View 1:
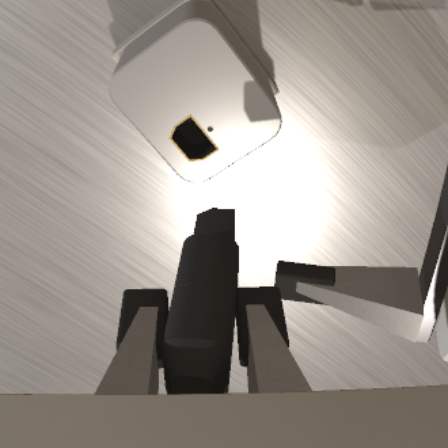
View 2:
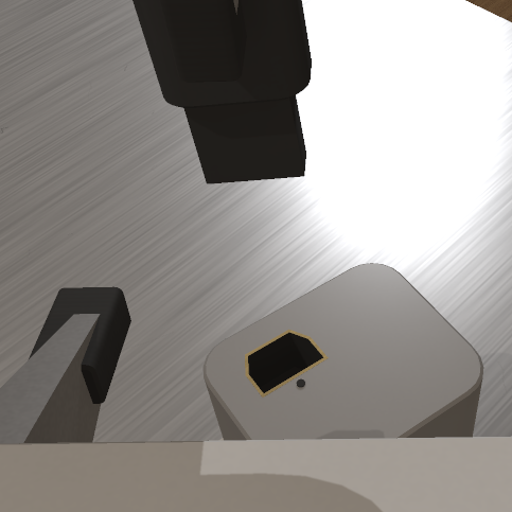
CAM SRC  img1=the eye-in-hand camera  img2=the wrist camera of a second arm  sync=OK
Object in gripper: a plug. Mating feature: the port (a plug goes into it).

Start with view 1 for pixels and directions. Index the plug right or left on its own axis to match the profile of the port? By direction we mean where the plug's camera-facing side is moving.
left
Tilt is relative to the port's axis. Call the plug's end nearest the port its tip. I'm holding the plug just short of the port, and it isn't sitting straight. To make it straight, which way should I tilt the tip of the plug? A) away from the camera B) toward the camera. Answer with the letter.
A
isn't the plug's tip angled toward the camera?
yes
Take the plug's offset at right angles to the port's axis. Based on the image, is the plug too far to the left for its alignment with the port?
No
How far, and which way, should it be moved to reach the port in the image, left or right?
7.2 mm left
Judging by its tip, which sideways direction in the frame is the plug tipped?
Right
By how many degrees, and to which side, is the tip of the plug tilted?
6° to the right
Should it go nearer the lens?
No
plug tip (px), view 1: (216, 231)
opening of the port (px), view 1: (192, 141)
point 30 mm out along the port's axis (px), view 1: (191, 177)
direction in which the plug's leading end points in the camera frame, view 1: [0.12, -0.71, 0.69]
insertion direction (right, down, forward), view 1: [0.01, -0.65, 0.76]
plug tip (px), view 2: (258, 161)
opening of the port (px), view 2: (281, 359)
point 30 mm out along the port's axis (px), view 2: (267, 277)
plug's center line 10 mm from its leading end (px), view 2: (245, 108)
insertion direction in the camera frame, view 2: [0.01, 0.60, 0.80]
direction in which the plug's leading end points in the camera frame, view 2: [0.10, 0.68, 0.73]
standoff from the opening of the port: 68.3 mm
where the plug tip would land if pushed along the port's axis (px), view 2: (294, 385)
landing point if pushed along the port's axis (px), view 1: (211, 132)
